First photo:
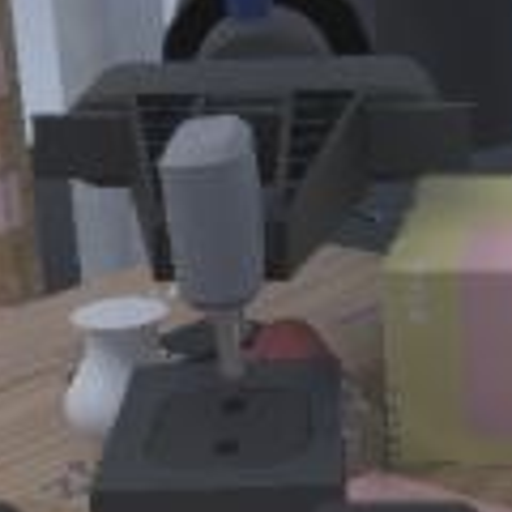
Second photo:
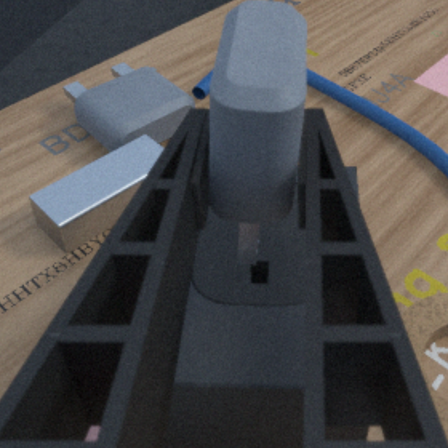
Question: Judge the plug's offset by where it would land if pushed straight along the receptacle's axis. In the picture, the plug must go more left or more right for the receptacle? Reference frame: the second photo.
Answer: More right
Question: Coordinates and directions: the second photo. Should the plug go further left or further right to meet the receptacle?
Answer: right
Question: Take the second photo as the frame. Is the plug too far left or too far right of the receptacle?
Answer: left
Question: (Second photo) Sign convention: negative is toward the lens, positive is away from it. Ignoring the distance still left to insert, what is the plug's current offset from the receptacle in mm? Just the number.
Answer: -5.8
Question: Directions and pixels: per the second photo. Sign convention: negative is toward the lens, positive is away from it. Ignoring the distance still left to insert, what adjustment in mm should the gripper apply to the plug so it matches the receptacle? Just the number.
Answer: 5.8
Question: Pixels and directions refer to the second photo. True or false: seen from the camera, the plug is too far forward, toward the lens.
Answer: True
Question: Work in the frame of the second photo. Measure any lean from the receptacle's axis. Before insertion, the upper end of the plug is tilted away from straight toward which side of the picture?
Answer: Right
